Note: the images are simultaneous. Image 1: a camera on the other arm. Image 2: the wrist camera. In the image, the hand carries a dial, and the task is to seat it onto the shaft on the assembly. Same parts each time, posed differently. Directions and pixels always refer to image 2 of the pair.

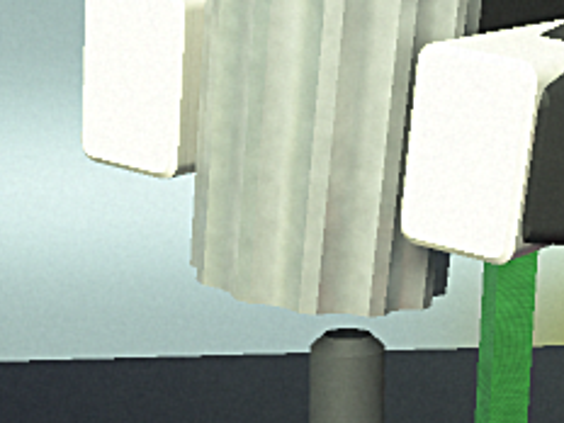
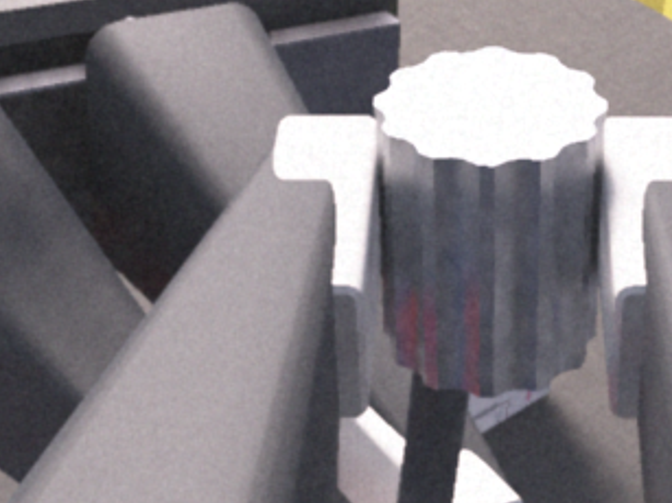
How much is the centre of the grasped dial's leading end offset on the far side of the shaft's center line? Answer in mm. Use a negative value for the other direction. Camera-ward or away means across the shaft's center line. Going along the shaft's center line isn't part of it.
-1.4
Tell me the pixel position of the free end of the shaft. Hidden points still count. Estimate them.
(446, 344)

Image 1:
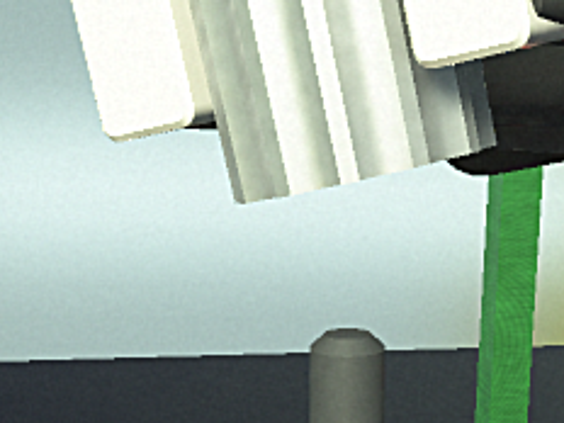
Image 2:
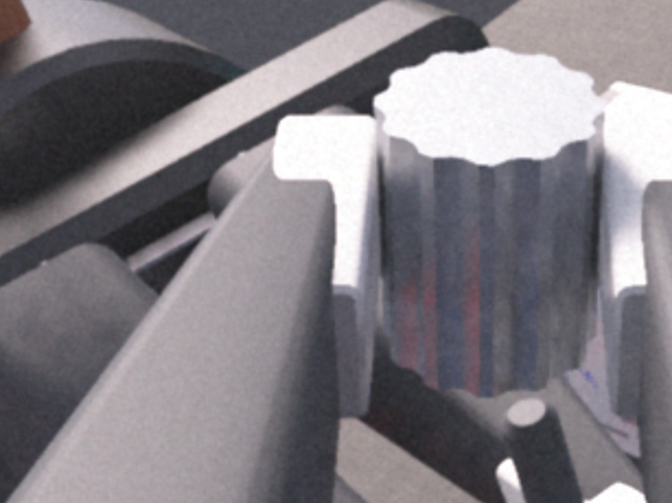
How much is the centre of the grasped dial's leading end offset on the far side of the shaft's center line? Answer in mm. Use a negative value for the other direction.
-0.9
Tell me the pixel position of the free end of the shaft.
(526, 411)
